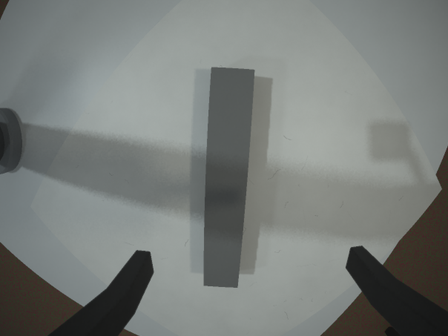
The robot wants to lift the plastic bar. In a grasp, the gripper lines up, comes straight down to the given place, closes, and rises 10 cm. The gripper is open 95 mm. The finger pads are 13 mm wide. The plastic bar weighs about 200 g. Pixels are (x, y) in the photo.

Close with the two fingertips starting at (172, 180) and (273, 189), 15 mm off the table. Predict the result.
It's held firmly, and lifts cleanly.
